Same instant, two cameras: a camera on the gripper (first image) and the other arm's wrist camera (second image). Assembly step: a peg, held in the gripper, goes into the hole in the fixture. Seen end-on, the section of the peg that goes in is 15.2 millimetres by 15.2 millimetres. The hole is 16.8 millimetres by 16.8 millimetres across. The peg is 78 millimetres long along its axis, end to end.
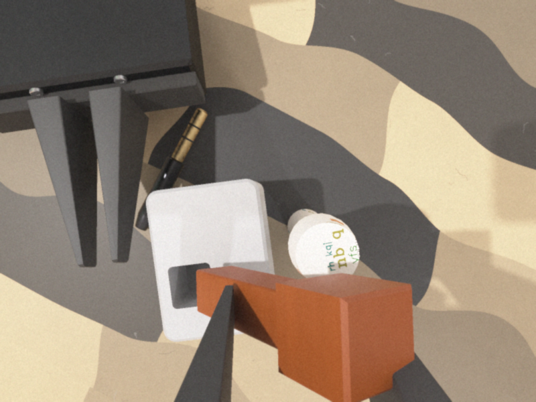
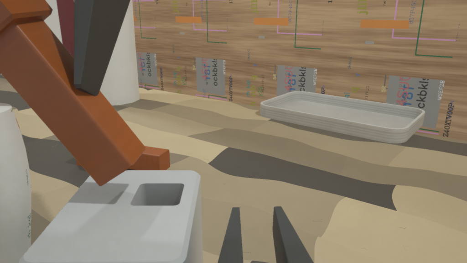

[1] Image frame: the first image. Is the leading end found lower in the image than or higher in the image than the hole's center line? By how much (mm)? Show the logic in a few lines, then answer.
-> Leading end at (215, 288), hole at (191, 285)
Gap along the axis ≈ 10.6 mm
Pushed straight in, it lands at (219, 281)
Its miss has a component of 4.3 px toward the top of the picture
Scale that way ≈ 2.54 px/mm
Offset = 4.3 / 2.54 = 1.7 mm
Answer: higher, 1.7 mm
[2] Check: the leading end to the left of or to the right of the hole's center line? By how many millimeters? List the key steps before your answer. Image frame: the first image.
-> Leading end at (215, 288), hole at (191, 285)
Gap along the axis ≈ 10.6 mm
Pushed straight in, it lands at (219, 281)
Its miss has a component of 28.5 px right
Scale that way ≈ 2.55 px/mm
Offset = 28.5 / 2.55 = 11.2 mm
Answer: right, 11.2 mm
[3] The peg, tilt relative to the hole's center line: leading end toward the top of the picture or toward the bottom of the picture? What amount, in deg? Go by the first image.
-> down, 3°
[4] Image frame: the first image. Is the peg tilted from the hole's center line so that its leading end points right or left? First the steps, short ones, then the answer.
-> Leading end at (215, 288)
50 mm back along its center line: (299, 315)
If it were straight, that would be at (185, 337)
The difference has a component of 111.1 px right
At about 3.94 px/mm, that's 111.1 / 3.94 = 28.2 mm
Its rear end leans asin(28.2 / 50) = 34° that way, so its leading end points left
Answer: left
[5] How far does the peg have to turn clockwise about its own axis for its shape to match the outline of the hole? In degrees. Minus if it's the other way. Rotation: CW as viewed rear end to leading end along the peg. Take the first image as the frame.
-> -6
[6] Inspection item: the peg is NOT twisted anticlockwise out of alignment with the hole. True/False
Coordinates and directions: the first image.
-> True
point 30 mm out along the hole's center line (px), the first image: (171, 307)
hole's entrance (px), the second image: (158, 193)
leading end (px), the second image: (124, 166)
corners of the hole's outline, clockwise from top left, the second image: (140, 183), (184, 183), (179, 205), (129, 205)
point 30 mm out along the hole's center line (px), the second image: (152, 112)
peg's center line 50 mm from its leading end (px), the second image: (22, 45)
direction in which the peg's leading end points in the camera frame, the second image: [0.57, 0.79, 0.25]
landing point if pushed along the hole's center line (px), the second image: (126, 194)
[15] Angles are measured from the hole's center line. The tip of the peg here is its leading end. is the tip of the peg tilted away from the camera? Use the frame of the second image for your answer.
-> no
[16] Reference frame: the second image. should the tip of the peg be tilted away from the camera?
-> yes
